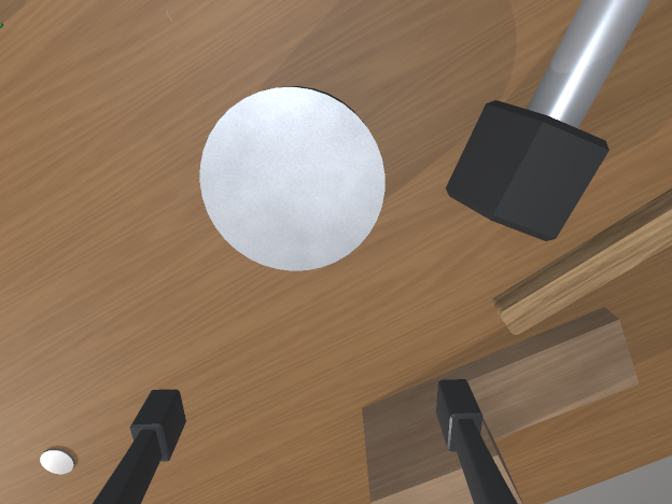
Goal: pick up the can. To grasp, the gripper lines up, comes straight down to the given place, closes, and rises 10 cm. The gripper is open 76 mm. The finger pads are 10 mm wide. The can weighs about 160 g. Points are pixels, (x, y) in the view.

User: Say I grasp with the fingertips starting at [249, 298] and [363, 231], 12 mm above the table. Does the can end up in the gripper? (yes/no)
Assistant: no
